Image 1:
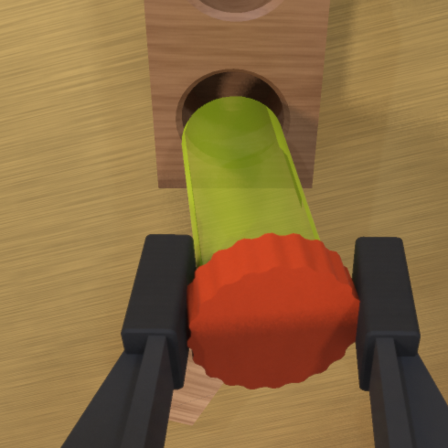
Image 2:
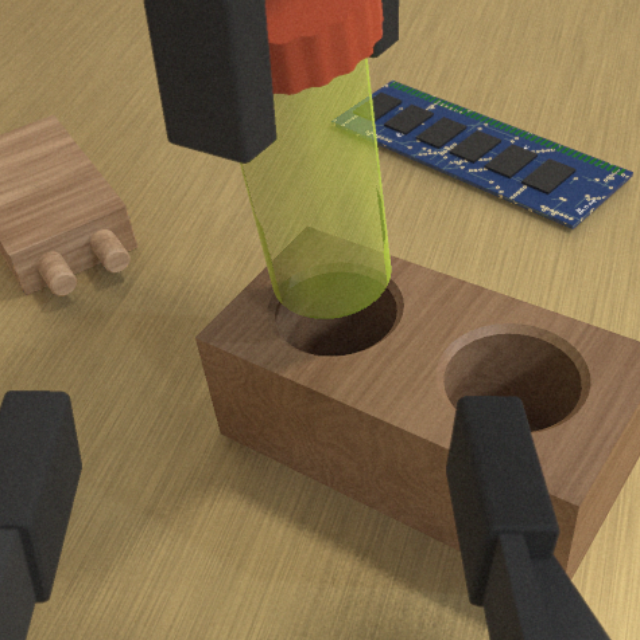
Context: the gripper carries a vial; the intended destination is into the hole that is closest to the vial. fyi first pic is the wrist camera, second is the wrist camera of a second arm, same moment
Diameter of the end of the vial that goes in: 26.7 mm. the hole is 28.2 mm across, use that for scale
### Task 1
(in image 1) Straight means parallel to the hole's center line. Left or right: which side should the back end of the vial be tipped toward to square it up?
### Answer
Left

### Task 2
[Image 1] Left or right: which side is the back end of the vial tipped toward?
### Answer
Right

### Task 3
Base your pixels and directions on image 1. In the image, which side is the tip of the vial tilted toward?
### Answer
Left
